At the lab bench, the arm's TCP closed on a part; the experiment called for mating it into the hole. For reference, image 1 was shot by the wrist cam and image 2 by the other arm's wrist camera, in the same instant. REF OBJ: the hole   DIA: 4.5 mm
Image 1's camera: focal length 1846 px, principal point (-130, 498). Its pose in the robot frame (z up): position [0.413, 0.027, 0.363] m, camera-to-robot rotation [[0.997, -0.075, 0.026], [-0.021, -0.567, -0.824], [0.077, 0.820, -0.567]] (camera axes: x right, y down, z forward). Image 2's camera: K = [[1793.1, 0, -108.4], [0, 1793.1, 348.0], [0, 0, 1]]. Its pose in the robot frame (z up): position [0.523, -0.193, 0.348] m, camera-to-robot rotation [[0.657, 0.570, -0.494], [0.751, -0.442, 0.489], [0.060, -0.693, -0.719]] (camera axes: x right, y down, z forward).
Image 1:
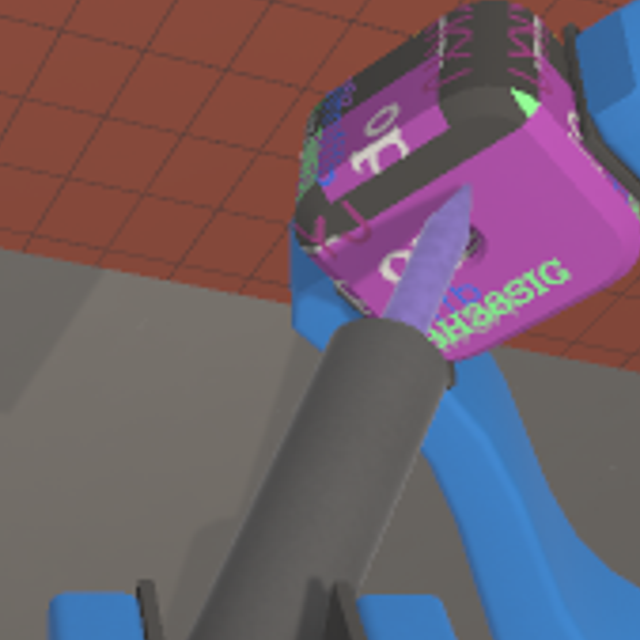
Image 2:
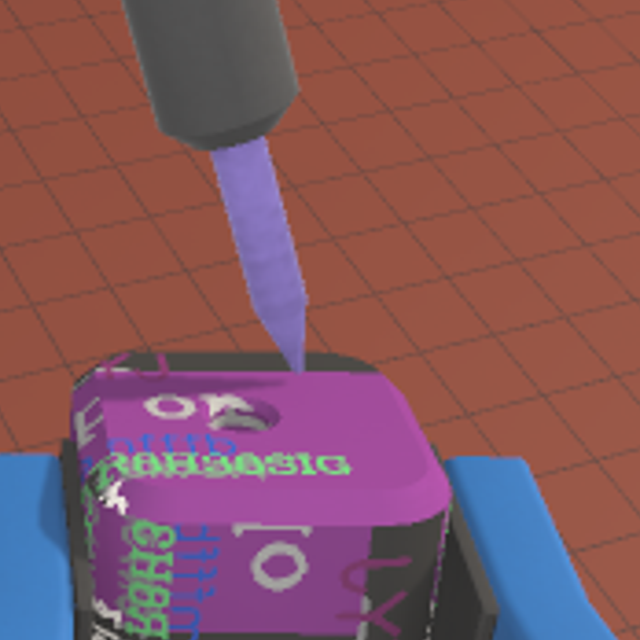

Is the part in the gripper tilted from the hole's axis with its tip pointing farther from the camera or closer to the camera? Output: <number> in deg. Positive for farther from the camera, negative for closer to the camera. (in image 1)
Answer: -9
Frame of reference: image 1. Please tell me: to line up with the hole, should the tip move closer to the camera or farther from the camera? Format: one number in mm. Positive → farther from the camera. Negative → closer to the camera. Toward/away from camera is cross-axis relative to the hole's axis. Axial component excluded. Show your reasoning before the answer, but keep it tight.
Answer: Image 1: tip at (467, 185), hole at (454, 247)
Image 2: tip at (298, 372), hole at (240, 413)
Let g be the gap along the axis, d the offset away from image 1's camera, and s the offset to the right in image 1
s ≈ 1.1 mm
In image 1 it looks -5.7 mm out along the axis: 0.58 g + 0.81 d = -5.7
In image 2 it looks 3.7 mm out along the axis: 0.89 g - 0.41 d - 0.19 s = 3.7
Solving: g = 0.9 mm, d = -7.7 mm
Final answer: 7.7
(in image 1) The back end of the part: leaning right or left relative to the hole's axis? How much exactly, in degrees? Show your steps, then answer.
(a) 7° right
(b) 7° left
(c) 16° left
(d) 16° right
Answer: Tip at (467, 185)
50 mm back along its center line: (277, 606)
If it were straight, that would be at (460, 566)
The difference has a component of 186.3 px left
At about 13.4 px/mm, that's 186.3 / 13.4 = 13.9 mm
Its back end leans asin(13.9 / 50) = 16° that way, so its tip points right
Final answer: c
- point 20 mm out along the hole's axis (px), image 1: (450, 380)
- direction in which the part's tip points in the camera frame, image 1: [0.46, -0.75, 0.47]
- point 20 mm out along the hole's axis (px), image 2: (263, 168)
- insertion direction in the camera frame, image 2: [0.00, 0.90, 0.43]
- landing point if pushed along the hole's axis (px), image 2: (297, 382)
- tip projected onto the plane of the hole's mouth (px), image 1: (467, 180)
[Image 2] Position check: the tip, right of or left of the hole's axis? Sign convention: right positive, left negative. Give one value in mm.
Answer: 4.1
